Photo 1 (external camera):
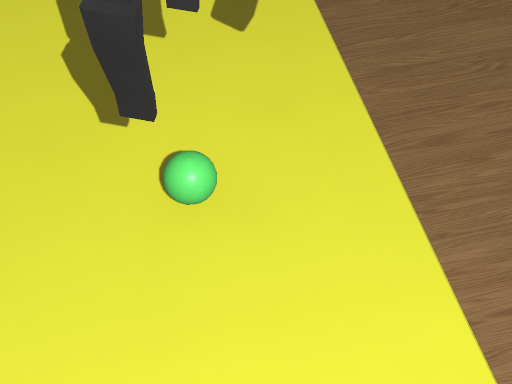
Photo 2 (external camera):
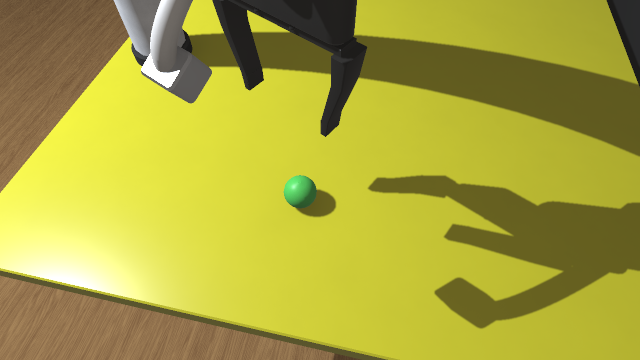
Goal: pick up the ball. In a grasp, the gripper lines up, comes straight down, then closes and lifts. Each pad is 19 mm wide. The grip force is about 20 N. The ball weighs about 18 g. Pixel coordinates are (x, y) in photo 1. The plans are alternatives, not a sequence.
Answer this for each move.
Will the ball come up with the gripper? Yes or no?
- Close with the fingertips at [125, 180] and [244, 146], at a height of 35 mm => No
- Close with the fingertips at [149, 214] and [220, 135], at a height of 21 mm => Yes
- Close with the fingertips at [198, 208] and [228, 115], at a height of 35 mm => No
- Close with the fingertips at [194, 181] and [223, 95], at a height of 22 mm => No
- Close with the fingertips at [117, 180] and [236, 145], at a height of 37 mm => No
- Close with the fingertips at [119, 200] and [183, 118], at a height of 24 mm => No
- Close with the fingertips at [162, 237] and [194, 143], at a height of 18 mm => Yes
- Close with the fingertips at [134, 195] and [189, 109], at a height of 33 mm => No
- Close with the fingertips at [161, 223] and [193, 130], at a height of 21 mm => Yes
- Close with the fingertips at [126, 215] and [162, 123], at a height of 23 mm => No
